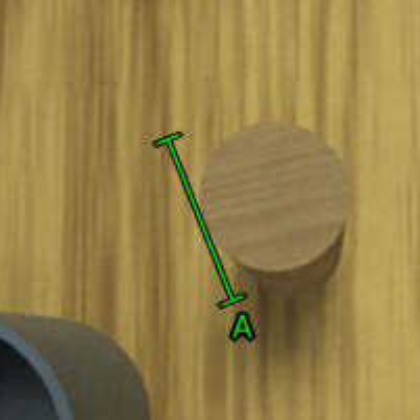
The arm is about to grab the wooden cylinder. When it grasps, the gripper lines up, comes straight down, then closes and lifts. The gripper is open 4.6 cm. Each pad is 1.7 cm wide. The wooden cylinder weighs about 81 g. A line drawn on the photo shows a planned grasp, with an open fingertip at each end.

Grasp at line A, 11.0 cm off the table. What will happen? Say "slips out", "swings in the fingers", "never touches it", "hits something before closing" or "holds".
never touches it
